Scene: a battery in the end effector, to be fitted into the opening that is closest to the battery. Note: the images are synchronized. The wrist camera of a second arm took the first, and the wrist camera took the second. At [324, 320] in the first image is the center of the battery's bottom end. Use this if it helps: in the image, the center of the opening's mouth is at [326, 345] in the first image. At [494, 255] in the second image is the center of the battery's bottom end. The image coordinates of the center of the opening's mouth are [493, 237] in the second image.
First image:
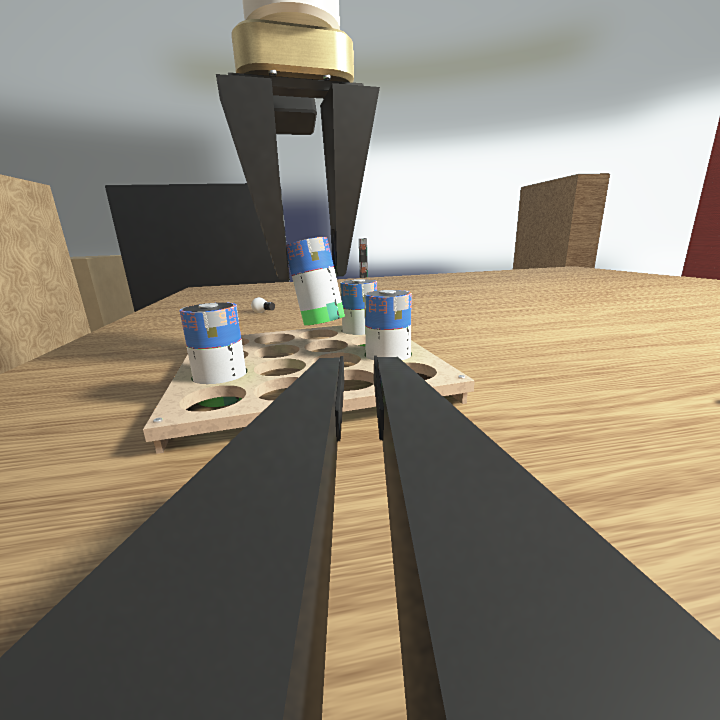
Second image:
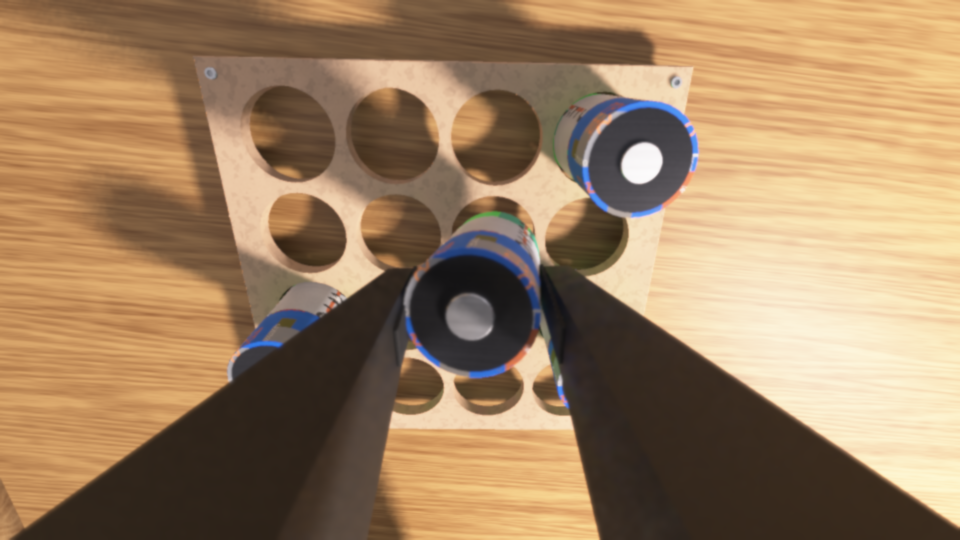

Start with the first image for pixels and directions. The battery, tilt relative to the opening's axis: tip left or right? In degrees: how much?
Right, 9°
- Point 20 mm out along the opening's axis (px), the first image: [324, 321]
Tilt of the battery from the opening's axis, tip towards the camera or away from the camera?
Towards
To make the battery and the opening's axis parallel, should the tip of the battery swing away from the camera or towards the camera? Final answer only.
Away
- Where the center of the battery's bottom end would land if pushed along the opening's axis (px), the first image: [326, 345]
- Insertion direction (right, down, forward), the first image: [0.04, 0.95, 0.32]
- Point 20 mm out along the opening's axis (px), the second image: [495, 255]
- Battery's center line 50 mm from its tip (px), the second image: [476, 300]
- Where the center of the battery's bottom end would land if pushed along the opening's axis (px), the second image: [492, 237]
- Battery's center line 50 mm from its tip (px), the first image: [309, 256]
